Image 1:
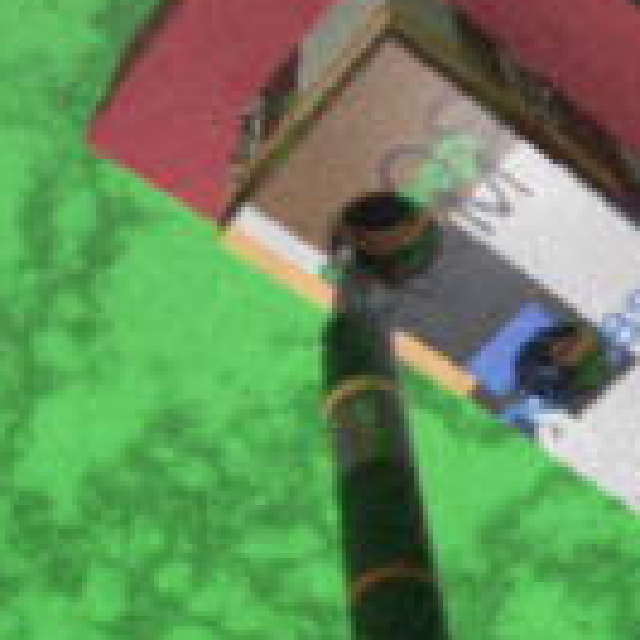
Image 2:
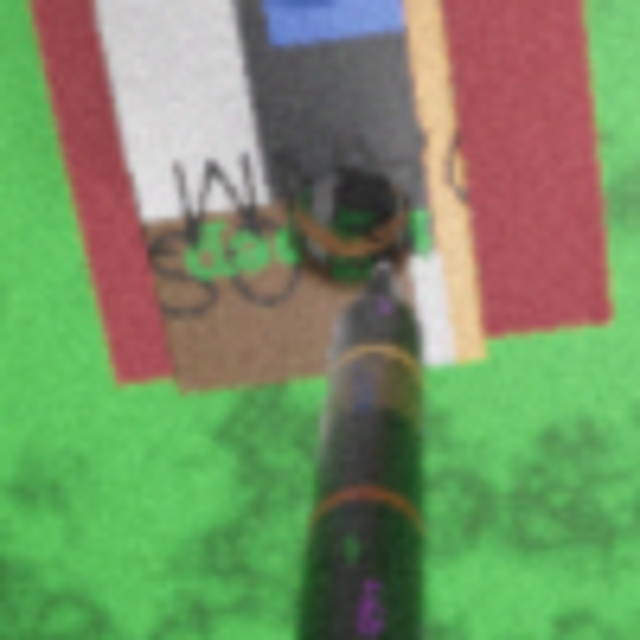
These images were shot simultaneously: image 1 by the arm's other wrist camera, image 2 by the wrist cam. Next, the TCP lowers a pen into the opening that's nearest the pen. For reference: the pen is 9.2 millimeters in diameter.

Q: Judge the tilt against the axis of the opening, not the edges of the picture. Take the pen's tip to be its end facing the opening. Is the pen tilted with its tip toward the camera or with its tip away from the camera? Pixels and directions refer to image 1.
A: It's tilted 2° with its tip toward the camera.
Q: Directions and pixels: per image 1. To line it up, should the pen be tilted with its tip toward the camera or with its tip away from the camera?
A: Tilt it 2° with its tip away from the camera.
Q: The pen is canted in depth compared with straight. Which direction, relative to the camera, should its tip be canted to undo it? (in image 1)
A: Away from the camera
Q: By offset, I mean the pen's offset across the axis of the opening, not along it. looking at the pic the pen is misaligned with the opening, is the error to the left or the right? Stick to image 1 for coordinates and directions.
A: to the left
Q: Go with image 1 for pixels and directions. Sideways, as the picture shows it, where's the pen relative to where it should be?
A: Too far left
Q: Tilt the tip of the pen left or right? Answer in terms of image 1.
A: Right
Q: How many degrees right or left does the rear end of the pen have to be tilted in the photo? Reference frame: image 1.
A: 3° left.
